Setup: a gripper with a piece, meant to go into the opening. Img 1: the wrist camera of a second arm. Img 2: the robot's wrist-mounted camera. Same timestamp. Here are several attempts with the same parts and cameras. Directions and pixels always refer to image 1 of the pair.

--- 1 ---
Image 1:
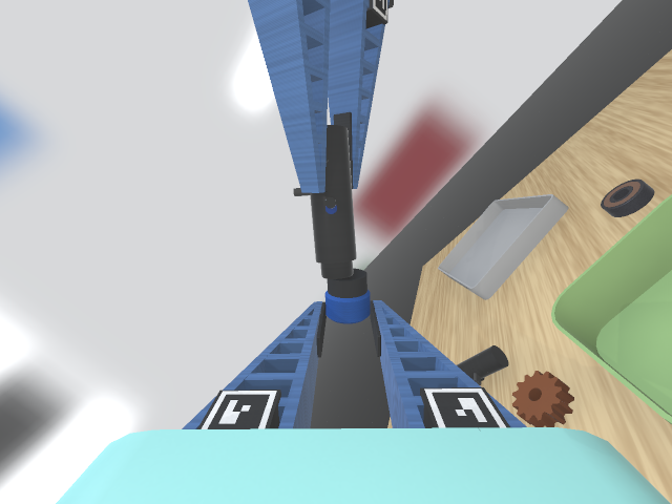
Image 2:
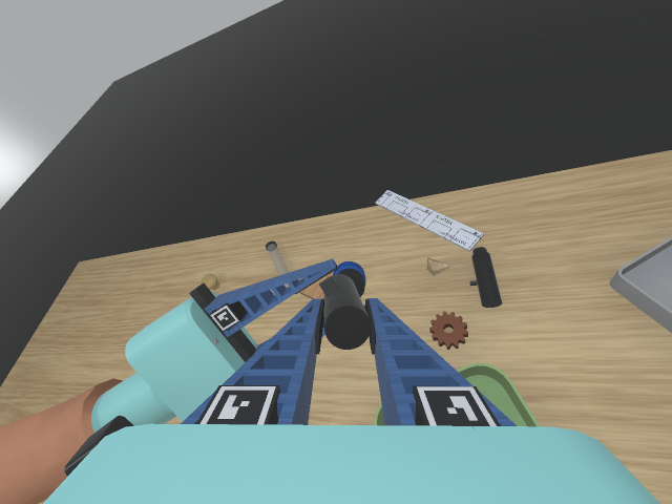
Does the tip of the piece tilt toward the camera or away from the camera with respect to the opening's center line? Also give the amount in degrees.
toward, 7°

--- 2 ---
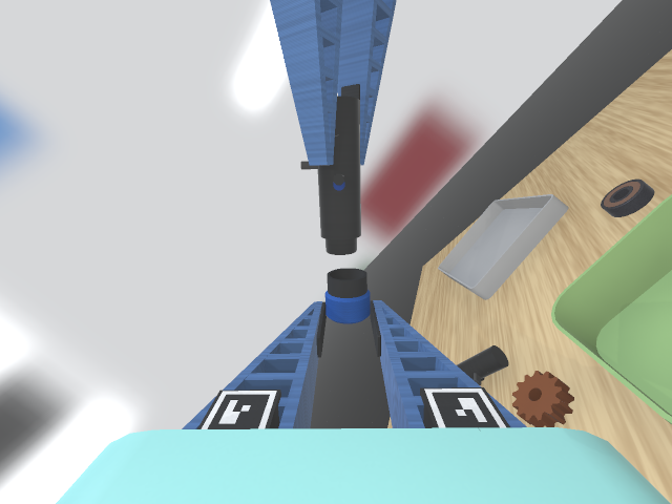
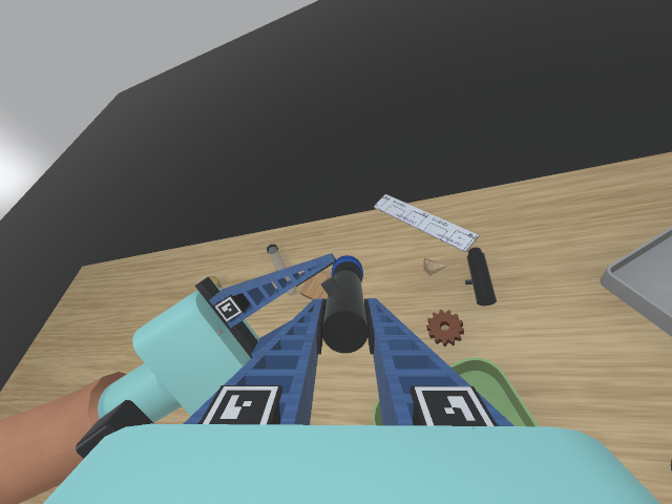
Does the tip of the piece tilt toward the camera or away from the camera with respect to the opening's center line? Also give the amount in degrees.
away, 1°
